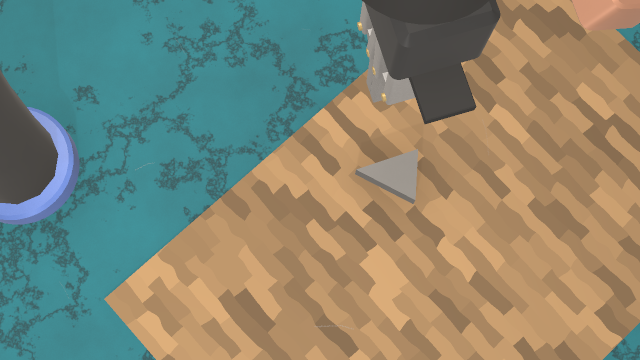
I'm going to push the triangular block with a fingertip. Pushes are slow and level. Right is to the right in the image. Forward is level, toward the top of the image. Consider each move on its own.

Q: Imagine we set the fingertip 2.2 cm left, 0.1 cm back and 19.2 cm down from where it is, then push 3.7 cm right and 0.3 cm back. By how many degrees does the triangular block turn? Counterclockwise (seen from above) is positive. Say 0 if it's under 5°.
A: 0

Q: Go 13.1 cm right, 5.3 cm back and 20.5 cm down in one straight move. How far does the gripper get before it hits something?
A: About 24.2 cm

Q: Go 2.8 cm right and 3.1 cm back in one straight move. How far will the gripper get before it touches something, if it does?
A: All the way

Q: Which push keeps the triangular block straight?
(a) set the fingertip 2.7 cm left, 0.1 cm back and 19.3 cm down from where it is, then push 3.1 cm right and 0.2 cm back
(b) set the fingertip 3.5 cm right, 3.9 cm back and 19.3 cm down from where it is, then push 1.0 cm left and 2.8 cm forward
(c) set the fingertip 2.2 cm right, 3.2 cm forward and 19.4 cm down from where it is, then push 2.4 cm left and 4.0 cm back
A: (a)

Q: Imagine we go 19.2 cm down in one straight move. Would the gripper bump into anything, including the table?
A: Yes

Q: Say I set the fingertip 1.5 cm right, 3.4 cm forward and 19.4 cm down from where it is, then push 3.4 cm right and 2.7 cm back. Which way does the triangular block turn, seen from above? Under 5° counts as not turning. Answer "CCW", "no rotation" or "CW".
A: CW

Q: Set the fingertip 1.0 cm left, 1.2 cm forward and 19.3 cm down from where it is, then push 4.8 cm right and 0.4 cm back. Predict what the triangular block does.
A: It slides, and turns clockwise by about 10° (seen from above).

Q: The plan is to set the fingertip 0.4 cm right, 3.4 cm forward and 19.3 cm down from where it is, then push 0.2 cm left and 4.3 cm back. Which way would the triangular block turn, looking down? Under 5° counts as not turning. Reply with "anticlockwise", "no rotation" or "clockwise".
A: anticlockwise

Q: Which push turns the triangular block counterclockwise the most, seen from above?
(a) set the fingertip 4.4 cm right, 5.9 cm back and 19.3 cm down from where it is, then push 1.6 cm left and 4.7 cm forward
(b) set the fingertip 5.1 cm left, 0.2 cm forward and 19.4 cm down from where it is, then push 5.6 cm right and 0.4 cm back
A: (a)

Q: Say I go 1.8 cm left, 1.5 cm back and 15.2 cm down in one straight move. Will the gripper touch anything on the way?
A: No.

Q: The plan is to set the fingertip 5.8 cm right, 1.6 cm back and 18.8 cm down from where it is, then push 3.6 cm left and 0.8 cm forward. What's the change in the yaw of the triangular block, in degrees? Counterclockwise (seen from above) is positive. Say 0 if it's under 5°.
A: -31

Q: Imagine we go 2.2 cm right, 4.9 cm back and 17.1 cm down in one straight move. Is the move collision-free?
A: Yes.

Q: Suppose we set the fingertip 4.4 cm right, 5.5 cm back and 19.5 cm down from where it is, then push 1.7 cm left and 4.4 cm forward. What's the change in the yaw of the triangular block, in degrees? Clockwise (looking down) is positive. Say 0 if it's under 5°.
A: -15

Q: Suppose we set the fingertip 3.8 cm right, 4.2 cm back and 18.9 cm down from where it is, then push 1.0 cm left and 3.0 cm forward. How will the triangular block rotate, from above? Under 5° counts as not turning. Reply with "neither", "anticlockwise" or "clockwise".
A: anticlockwise
